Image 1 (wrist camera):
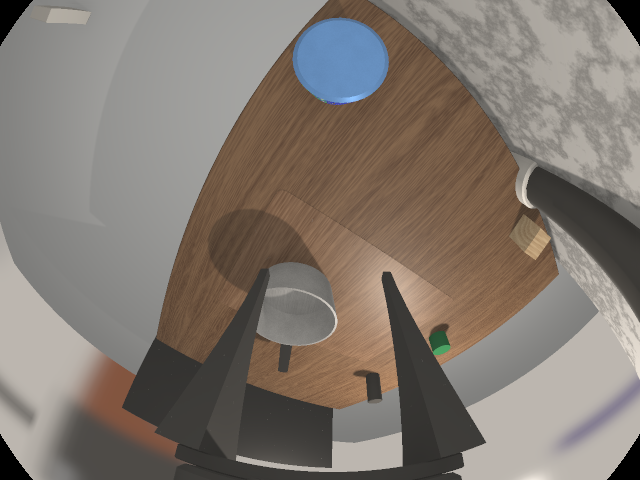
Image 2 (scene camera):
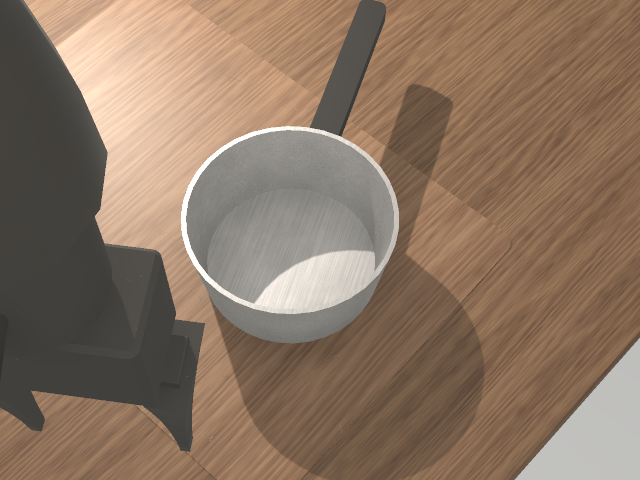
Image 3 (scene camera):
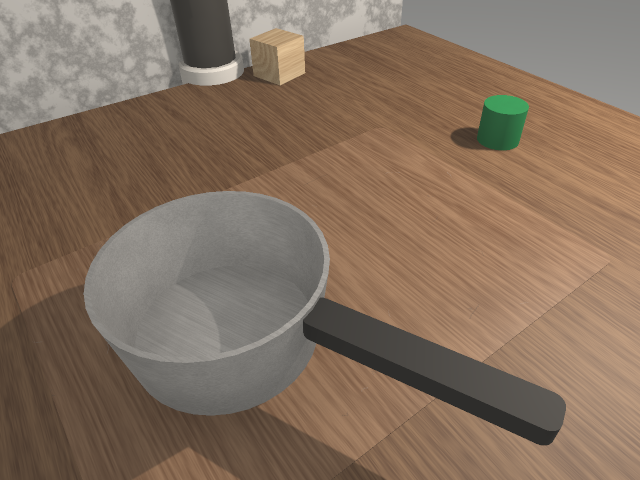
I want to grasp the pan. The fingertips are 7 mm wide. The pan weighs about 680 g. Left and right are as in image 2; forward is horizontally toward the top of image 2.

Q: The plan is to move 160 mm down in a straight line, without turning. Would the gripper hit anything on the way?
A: No
